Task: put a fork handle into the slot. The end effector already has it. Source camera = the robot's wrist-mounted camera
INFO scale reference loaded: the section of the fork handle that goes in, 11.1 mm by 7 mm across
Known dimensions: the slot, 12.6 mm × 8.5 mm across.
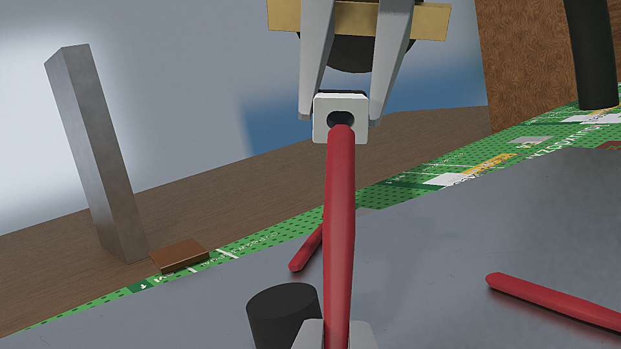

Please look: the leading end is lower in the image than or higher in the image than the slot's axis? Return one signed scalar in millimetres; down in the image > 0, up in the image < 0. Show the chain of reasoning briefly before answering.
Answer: Leading end at [341, 128], slot at [340, 120]
Gap along the axis ≈ 14.6 mm
Pushed straight in, it lands at [340, 124]
Its miss has a component of 3.8 px down in the image
Scale that way ≈ 2.26 px/mm
Offset = 3.8 / 2.26 = 1.7 mm
Final answer: +1.7

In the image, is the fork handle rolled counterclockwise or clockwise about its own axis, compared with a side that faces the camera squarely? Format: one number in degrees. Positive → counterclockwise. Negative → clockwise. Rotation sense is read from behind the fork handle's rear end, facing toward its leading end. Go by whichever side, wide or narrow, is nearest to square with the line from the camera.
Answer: -1

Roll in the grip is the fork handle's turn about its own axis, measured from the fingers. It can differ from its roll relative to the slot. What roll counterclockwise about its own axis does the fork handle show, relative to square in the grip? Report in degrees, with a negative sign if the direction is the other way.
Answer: -1

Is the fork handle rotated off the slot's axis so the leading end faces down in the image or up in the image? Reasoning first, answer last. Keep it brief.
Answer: Leading end at [341, 128]
50 mm back along its center line: [339, 221]
If it were straight, that would be at [344, 147]
The difference has a component of 79.7 px down in the image
At about 2.97 px/mm, that's 79.7 / 2.97 = 26.8 mm
Its rear end leans asin(26.8 / 50) = 32° that way, so its leading end points up in the image
Final answer: Up

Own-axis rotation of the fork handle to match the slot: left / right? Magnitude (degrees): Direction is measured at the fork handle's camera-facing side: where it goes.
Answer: Left, 1°

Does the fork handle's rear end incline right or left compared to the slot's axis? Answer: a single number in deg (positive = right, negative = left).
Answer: -2

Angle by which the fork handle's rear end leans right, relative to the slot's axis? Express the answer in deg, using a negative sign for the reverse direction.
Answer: -2
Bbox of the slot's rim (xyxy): [326, 110, 354, 130]
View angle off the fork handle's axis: 39°
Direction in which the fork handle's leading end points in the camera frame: [0.06, -0.70, 0.71]
